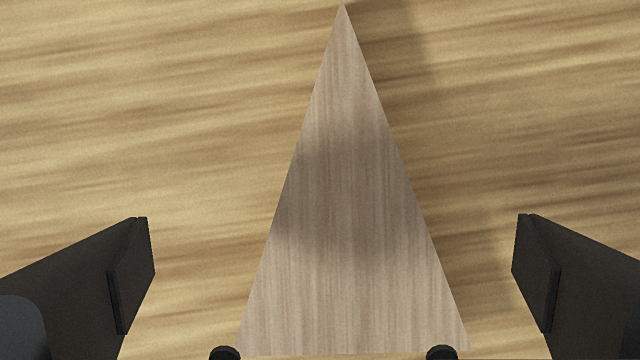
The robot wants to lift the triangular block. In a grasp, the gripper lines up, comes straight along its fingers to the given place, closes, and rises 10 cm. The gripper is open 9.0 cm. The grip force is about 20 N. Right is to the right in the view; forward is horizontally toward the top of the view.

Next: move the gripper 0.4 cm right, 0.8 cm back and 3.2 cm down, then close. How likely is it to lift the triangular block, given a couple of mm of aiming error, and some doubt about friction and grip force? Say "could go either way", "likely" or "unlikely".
likely
